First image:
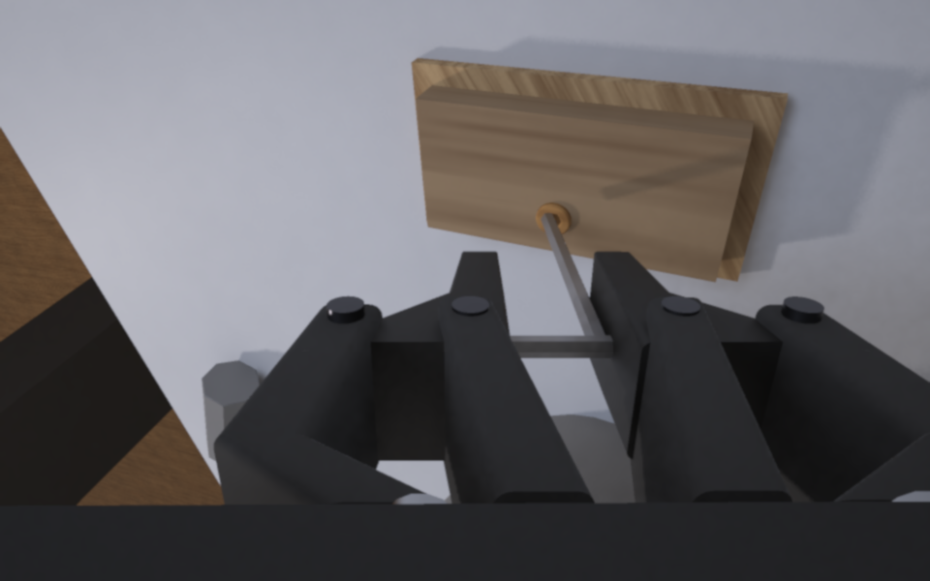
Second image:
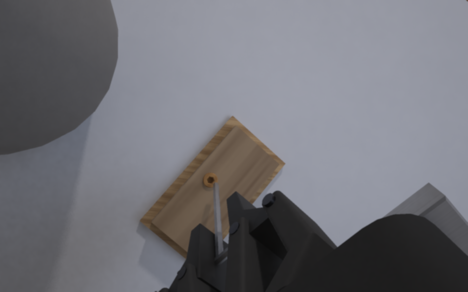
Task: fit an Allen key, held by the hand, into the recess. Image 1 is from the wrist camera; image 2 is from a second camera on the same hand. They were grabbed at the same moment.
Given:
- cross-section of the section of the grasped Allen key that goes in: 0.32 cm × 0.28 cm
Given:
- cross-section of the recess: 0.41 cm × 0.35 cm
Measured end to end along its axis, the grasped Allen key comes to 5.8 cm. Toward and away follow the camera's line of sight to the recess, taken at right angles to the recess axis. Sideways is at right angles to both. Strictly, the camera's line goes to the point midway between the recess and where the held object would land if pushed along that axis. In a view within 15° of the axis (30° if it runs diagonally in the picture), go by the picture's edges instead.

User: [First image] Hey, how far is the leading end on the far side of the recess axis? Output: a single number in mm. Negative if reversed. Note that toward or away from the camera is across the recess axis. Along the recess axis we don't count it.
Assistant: -2.9
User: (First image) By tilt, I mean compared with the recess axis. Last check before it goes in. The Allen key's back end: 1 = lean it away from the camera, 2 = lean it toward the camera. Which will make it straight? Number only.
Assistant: 1
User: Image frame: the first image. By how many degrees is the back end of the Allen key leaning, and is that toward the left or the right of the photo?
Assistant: 16°, toward the right.
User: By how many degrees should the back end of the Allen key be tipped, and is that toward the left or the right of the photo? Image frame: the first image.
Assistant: 16°, toward the left.
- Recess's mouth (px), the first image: [552, 221]
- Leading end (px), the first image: [547, 218]
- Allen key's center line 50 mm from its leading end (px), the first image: [591, 324]
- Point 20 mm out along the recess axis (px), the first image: [524, 269]
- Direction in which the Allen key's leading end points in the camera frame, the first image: [-0.02, -0.42, 0.91]
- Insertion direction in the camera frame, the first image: [0.39, -0.58, 0.72]
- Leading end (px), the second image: [215, 184]
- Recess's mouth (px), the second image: [210, 180]
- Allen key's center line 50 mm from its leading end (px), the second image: [219, 247]
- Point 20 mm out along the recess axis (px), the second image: [215, 182]
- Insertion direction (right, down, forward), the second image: [-0.19, 0.06, 0.98]
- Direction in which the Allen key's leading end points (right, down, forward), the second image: [-0.08, -0.40, 0.91]
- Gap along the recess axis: 4.3 mm
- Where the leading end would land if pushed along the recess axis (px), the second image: [214, 184]
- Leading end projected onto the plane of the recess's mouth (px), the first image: [553, 209]
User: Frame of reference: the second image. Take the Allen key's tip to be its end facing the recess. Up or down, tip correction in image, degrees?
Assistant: Down 27°
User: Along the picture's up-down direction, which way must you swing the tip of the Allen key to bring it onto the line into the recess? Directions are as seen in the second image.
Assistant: Downward
